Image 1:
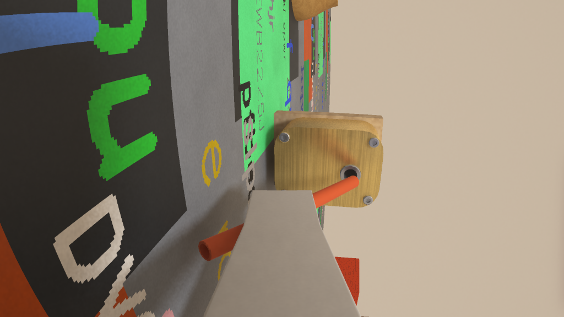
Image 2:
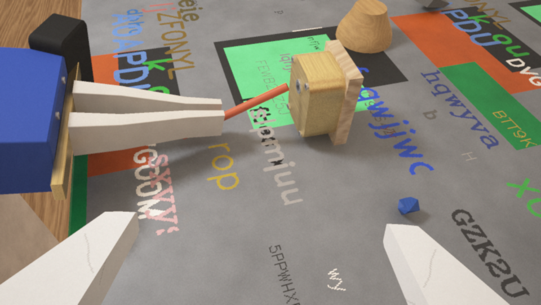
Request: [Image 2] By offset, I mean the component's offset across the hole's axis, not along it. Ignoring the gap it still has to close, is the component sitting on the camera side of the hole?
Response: Yes
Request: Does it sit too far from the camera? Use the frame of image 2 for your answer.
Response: No.
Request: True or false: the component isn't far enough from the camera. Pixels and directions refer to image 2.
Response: True
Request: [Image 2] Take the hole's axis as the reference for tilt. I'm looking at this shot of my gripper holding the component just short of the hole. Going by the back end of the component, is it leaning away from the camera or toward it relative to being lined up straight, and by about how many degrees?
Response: Away from the camera, 23°
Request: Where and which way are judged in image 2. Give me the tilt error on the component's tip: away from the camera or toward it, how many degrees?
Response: Toward the camera, 23°
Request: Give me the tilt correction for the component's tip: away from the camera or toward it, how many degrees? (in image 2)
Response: Away from the camera, 23°
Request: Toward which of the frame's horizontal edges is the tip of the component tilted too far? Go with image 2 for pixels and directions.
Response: Toward the top edge
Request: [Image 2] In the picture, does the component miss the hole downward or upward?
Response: It misses upward in the picture.
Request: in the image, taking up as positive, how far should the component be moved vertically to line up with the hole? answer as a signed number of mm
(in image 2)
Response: -1.1 mm
